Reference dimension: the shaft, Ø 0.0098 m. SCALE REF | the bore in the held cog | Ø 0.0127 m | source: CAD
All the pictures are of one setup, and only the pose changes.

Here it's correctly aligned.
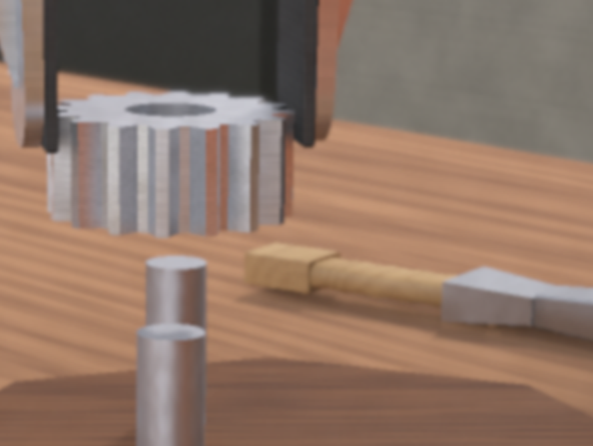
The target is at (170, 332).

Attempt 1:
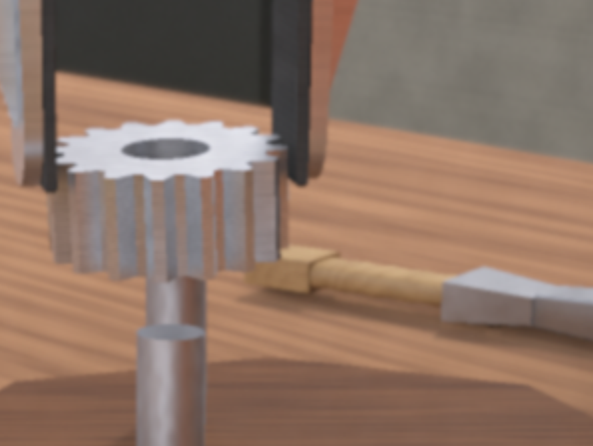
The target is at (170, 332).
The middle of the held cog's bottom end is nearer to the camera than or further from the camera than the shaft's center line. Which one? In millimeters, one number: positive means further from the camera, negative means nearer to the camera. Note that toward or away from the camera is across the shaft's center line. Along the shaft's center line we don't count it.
6
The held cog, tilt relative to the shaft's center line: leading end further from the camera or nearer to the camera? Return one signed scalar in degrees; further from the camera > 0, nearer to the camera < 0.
4.3
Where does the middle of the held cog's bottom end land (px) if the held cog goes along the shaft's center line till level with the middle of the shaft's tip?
(169, 322)

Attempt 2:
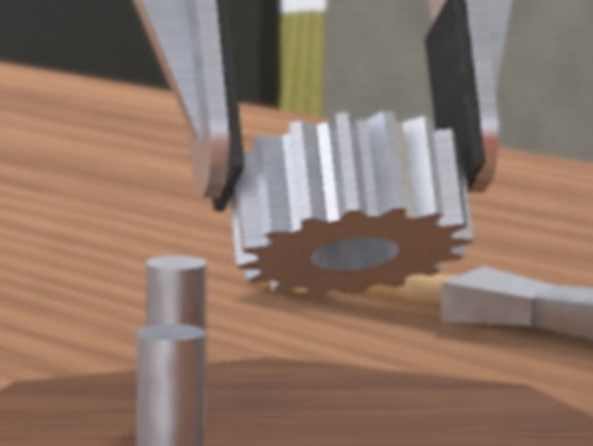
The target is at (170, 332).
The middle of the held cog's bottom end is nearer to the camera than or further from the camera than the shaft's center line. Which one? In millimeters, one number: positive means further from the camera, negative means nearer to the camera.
8
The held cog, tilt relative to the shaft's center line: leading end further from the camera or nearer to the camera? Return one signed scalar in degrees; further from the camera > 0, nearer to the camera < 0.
-32.9
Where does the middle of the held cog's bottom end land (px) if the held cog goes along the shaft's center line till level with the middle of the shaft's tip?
(353, 321)

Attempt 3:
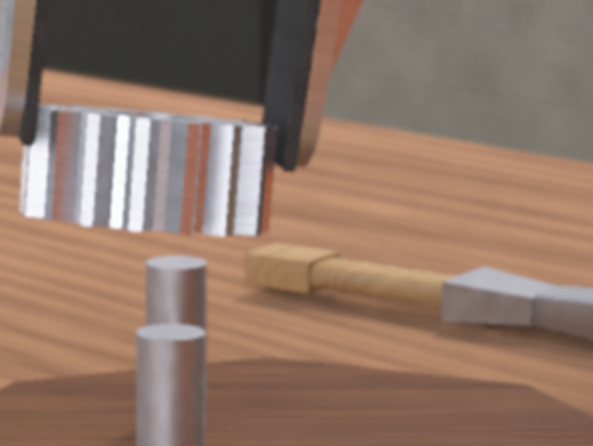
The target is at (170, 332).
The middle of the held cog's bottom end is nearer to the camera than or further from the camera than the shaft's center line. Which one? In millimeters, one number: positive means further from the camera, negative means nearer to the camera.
-7
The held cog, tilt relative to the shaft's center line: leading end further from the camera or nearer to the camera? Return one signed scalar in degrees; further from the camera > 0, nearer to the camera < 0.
-6.9
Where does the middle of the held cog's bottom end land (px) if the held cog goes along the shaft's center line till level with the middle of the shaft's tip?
(145, 343)

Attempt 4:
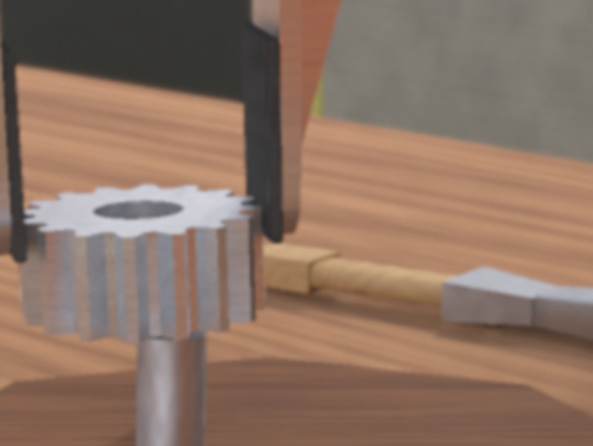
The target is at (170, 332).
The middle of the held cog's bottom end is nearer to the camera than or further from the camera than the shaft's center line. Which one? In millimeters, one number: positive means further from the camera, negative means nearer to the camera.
-3
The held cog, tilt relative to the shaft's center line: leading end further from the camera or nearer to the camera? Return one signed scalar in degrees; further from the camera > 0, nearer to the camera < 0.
0.9
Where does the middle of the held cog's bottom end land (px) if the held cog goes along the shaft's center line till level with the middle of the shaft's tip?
(143, 337)

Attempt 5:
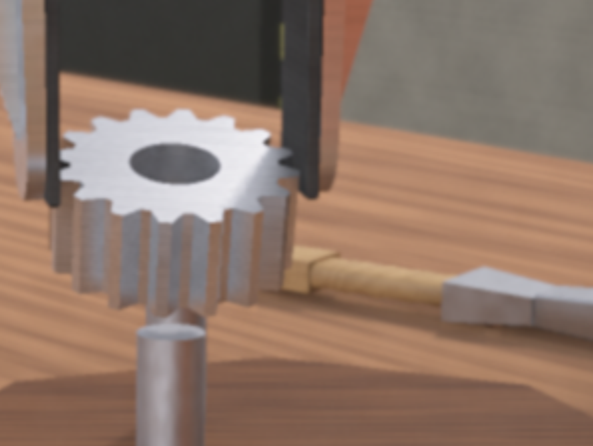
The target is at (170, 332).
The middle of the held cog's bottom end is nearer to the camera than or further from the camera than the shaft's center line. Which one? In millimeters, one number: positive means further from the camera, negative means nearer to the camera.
-1
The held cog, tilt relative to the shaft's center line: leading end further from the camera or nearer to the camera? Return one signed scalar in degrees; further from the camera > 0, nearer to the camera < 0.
16.8
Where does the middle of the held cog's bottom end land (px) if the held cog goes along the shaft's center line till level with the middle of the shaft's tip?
(170, 334)

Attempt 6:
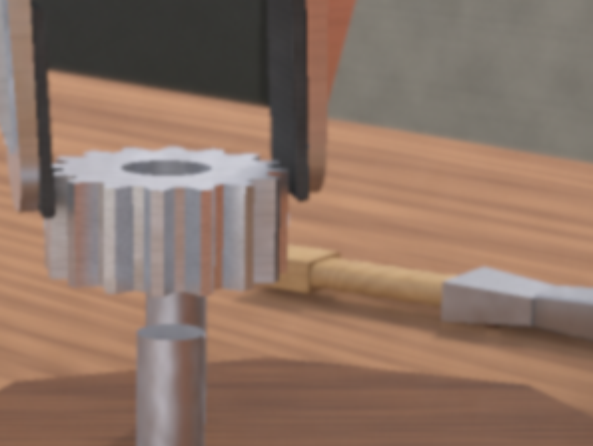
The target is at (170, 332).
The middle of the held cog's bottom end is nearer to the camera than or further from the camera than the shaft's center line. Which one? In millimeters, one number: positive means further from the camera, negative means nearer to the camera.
1
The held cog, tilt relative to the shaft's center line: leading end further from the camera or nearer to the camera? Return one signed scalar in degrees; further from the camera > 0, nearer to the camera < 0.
0.1
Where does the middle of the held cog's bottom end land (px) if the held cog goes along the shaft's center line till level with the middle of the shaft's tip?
(166, 331)

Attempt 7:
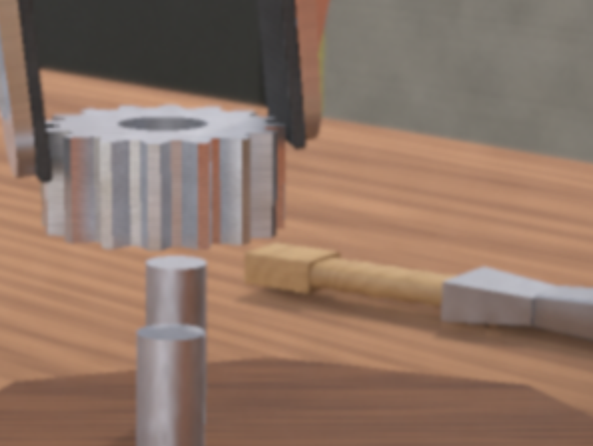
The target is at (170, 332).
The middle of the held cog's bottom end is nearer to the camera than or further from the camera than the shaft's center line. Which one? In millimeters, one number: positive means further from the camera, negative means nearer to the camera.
2
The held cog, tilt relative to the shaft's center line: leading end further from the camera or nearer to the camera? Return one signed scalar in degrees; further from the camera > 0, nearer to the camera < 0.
0.0
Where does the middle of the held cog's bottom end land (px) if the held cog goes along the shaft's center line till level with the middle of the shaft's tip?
(163, 329)
